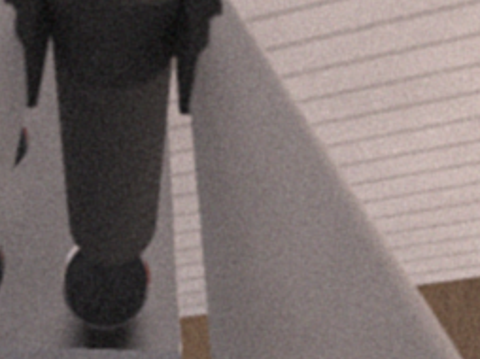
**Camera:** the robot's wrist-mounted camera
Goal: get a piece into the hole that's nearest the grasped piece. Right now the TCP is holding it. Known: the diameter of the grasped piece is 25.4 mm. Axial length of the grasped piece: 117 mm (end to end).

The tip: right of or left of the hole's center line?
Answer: Right
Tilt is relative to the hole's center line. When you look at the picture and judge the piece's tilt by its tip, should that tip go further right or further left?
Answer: The tip should go further left.
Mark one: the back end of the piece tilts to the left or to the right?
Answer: left
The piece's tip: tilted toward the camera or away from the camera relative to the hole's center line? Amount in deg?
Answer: Away, 1.3 degrees
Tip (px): (112, 217)
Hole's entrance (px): (105, 277)
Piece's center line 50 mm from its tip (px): (113, 106)
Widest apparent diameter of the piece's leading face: 89 px
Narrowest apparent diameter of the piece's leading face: 87 px
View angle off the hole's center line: 23.6 degrees
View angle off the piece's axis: 27.2 degrees
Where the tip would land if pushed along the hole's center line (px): (109, 277)
